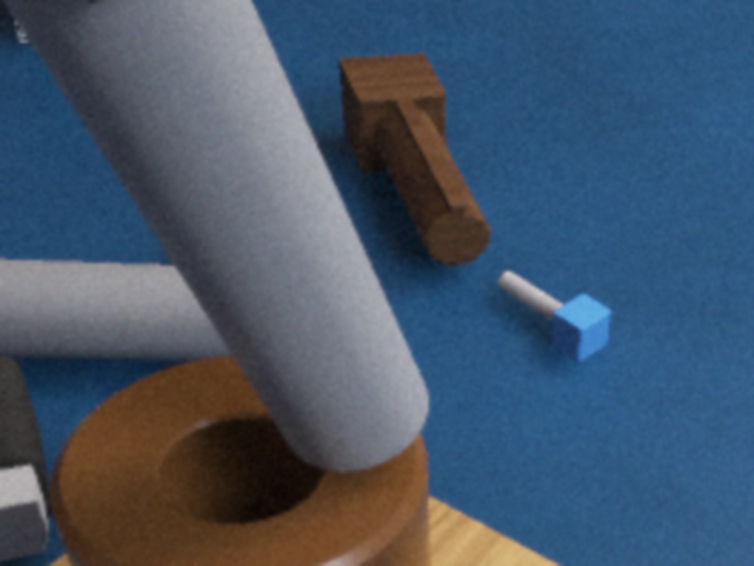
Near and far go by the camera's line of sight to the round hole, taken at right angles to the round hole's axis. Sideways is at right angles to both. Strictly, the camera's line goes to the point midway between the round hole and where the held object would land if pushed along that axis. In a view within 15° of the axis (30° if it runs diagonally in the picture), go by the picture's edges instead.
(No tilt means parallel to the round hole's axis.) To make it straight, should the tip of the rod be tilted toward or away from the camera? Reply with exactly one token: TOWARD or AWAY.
TOWARD
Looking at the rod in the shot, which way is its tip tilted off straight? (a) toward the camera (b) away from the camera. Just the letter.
b
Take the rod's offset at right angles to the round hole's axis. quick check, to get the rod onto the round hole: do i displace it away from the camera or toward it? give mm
toward the camera, 3.8 mm
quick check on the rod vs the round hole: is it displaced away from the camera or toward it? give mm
away from the camera, 3.8 mm
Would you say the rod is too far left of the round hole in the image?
No
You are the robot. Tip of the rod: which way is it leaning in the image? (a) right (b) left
a
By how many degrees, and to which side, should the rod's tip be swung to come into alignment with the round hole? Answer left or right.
15 degrees, left
